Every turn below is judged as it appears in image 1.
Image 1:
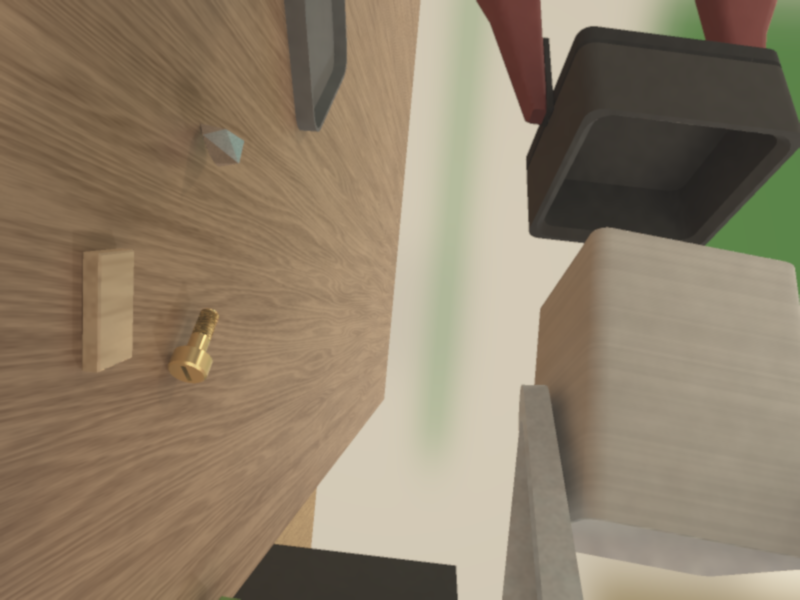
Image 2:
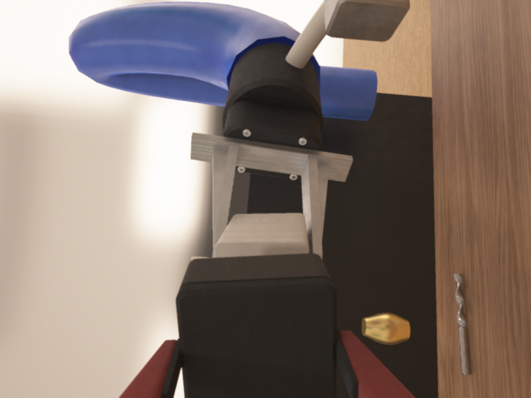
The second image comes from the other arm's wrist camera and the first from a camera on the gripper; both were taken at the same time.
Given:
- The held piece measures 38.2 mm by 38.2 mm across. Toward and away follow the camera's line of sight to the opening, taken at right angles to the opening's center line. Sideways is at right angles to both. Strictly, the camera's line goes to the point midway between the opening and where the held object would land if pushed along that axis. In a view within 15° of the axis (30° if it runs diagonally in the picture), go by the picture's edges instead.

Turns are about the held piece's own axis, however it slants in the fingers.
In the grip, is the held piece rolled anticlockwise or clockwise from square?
Clockwise
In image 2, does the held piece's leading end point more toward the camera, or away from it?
Toward
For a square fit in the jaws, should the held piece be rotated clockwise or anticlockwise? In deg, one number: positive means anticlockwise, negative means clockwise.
+10.4
